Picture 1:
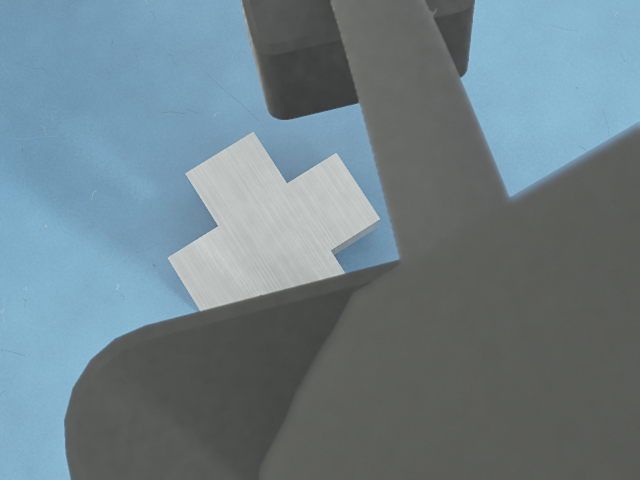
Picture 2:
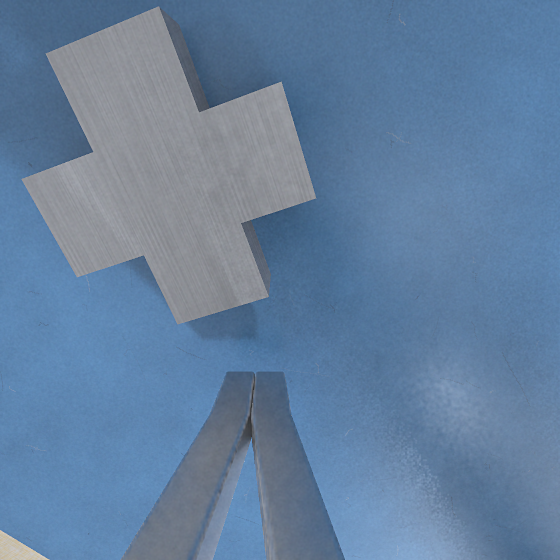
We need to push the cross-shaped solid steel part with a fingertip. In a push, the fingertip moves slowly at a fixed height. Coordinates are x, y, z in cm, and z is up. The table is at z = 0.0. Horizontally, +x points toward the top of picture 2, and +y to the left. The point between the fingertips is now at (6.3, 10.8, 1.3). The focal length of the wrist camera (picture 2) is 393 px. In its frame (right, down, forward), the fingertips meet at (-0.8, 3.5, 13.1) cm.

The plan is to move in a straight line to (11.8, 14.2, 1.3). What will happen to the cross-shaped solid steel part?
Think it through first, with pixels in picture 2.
The push goes from (255, 385) to (128, 222).
In picture 2, it goes mostly up.
The center of mass is at (178, 183). Projected to the push's height, it's at (174, 186).
The push's line passes left of the center of mass.
Pushing up, left of the center of mass, turns it clockwise.
Answer: It slides, and turns clockwise by about 30° (seen from above).

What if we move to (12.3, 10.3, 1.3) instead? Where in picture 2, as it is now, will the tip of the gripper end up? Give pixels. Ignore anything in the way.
(266, 204)
